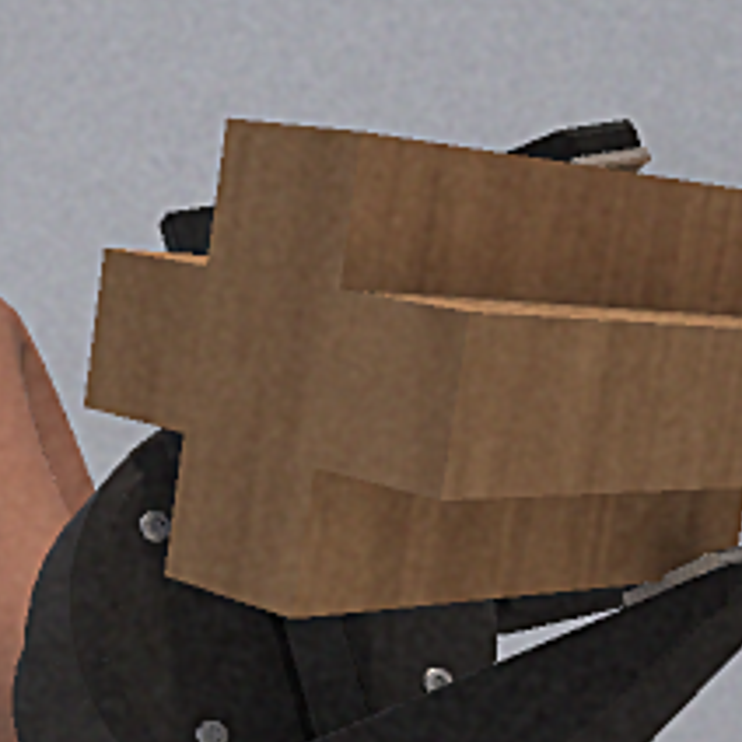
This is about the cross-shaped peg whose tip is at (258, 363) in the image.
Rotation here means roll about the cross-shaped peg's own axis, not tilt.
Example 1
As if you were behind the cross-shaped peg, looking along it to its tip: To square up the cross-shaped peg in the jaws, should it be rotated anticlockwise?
no

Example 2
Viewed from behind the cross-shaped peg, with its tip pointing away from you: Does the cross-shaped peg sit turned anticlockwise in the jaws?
yes
